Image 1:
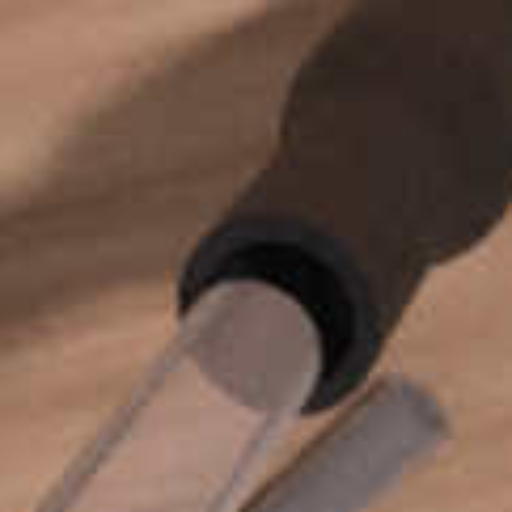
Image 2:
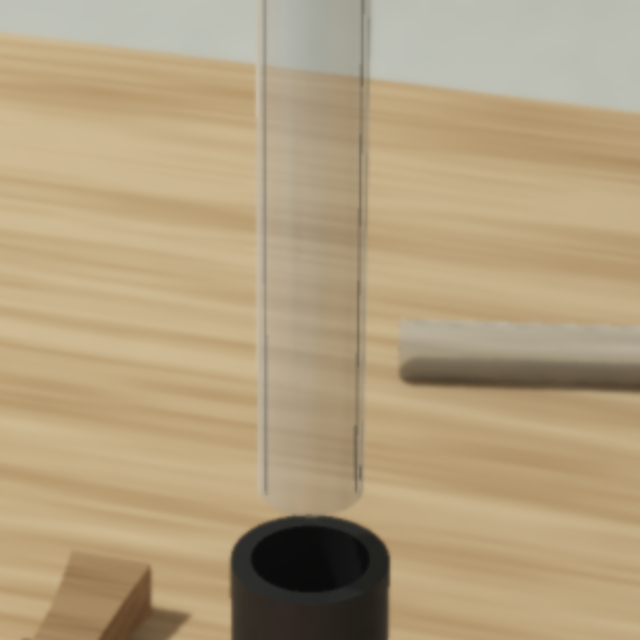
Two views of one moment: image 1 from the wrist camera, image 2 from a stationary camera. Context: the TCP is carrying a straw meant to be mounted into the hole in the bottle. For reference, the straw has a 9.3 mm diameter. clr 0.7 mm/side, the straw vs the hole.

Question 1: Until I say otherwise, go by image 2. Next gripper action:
It's lined up and straight, so slide it straight in.
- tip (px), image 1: (252, 349)
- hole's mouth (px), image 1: (279, 317)
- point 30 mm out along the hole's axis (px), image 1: (171, 469)
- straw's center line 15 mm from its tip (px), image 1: (198, 426)
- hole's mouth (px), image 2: (310, 558)
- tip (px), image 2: (310, 488)
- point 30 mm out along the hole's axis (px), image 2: (311, 266)
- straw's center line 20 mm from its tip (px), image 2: (311, 290)
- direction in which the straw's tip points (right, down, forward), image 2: [0.02, 0.85, 0.52]
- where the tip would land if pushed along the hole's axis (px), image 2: (310, 560)
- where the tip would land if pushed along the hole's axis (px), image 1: (276, 314)
